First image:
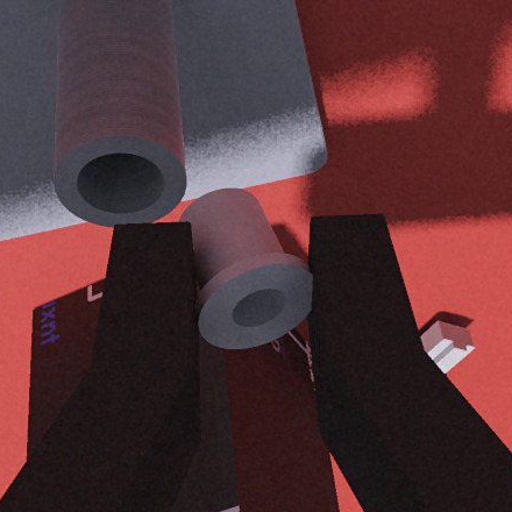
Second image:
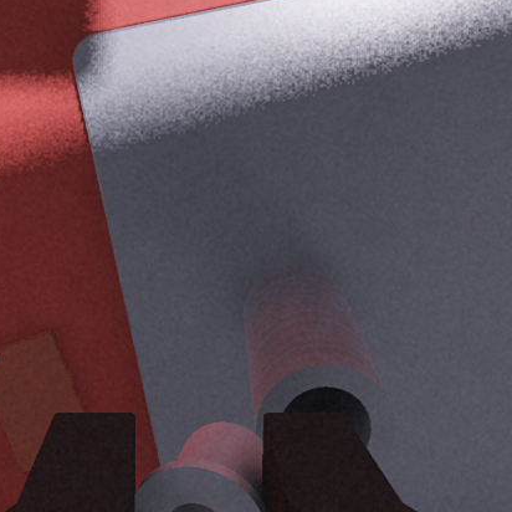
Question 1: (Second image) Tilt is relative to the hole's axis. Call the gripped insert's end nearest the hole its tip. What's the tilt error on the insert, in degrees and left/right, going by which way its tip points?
14° right
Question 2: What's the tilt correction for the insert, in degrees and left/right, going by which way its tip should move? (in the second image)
14° left
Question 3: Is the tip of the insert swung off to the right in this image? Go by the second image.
Yes.
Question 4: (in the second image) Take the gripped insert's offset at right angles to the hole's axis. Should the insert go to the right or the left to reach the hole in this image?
The right
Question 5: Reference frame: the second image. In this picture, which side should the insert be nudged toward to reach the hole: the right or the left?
It should be nudged toward the right.
